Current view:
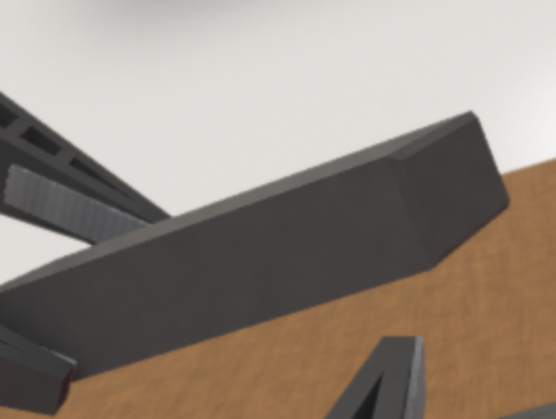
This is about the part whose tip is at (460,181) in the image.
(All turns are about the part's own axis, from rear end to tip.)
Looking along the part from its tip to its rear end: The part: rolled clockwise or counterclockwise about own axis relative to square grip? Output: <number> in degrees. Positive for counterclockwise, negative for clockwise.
-16
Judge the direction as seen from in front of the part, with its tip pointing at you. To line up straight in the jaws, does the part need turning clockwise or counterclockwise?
Counterclockwise
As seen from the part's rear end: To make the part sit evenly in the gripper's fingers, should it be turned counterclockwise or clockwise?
Clockwise
